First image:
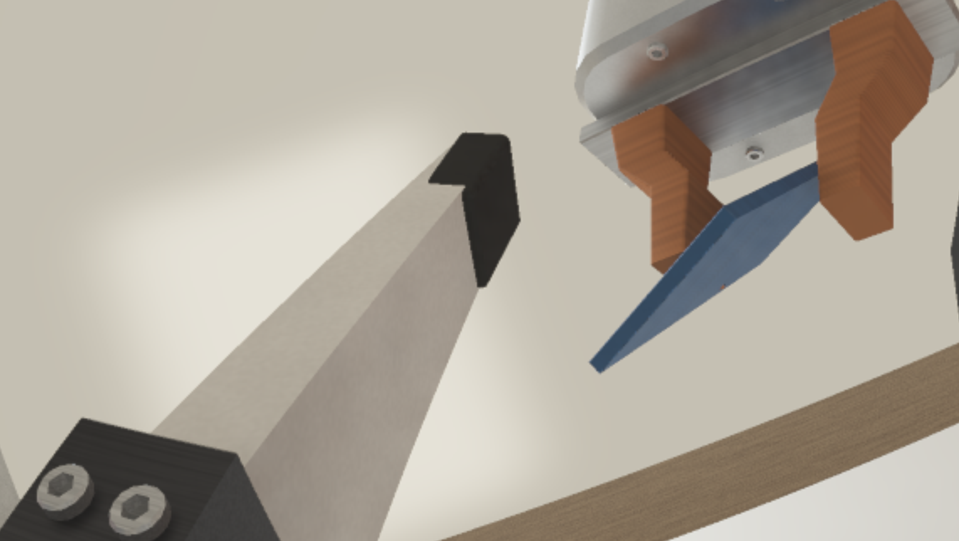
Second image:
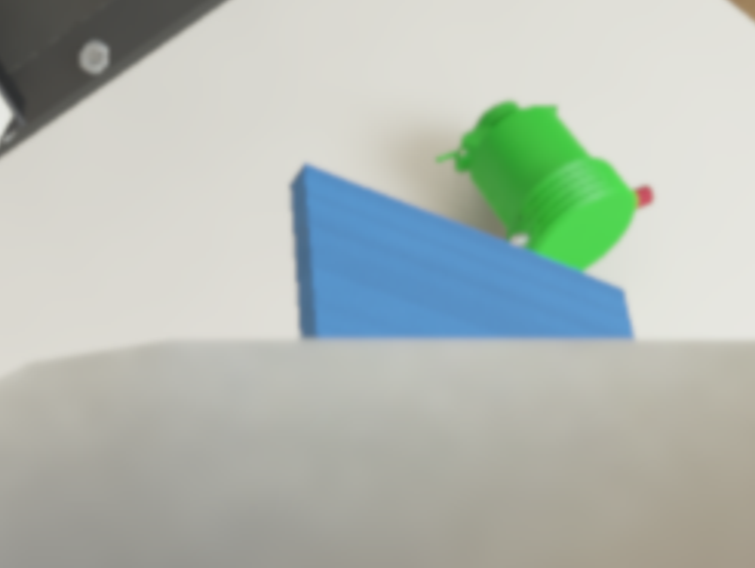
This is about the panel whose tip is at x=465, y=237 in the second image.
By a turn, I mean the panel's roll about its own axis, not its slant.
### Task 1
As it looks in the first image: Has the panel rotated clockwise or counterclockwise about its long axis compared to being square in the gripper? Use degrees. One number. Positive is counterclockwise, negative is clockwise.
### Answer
24.9
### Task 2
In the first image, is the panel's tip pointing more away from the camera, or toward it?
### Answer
Toward
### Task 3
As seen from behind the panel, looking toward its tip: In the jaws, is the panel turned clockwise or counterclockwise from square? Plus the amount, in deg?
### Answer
Clockwise, 24.9 degrees
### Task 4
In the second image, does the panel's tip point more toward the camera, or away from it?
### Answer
Away
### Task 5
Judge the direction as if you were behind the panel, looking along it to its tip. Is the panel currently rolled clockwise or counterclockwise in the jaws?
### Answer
Clockwise
